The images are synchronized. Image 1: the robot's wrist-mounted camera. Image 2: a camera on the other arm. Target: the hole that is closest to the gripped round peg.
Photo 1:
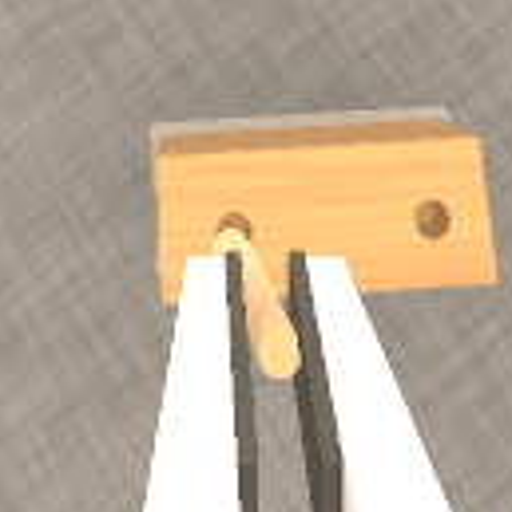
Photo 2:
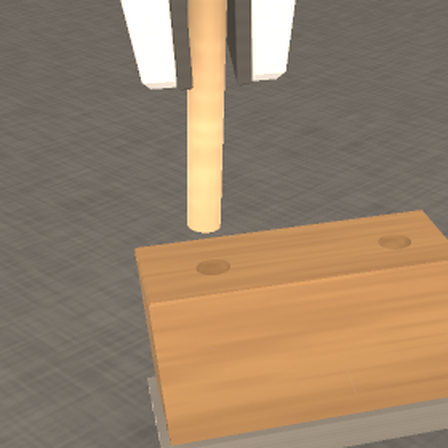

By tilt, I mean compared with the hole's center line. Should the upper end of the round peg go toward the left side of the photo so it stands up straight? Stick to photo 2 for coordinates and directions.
Yes
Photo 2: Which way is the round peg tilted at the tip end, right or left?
Left
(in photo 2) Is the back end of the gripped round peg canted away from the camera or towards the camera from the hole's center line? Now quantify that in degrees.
5 degrees towards
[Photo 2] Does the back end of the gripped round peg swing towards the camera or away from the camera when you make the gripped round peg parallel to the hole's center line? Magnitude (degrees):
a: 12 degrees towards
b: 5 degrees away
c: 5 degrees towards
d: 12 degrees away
b
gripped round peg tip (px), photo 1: x=230, y=247
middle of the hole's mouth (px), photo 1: x=234, y=231
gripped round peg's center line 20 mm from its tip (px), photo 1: x=257, y=305
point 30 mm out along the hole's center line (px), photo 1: x=245, y=289
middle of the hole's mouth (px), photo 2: x=213, y=267
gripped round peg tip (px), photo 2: x=203, y=224
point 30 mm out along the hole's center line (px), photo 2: x=189, y=40
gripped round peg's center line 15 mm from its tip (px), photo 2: x=205, y=115
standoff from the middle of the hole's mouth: 6.8 mm
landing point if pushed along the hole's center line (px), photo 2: x=208, y=269
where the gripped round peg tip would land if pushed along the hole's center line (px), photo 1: x=229, y=236
